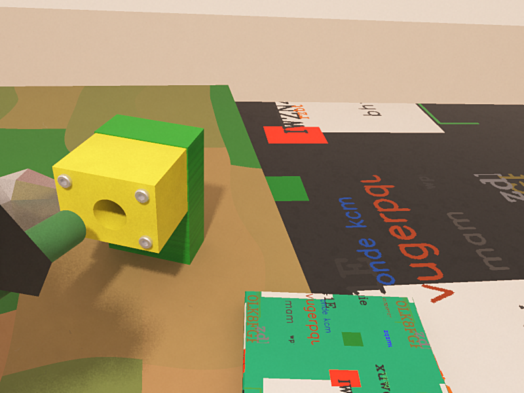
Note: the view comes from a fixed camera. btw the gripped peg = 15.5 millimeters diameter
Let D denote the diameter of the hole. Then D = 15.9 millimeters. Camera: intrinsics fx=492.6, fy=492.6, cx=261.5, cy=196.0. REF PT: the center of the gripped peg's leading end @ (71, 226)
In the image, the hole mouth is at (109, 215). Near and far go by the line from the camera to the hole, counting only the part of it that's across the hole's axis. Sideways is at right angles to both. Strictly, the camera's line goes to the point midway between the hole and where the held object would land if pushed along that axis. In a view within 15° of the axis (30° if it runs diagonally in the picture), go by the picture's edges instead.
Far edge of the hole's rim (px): (100, 224)
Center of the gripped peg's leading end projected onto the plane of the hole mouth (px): (86, 211)
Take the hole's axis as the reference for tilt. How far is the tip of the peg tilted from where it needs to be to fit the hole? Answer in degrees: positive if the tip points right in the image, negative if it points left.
+8°
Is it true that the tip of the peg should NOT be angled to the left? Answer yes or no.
no
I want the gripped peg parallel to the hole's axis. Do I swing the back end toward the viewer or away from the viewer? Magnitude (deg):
Away, 9°
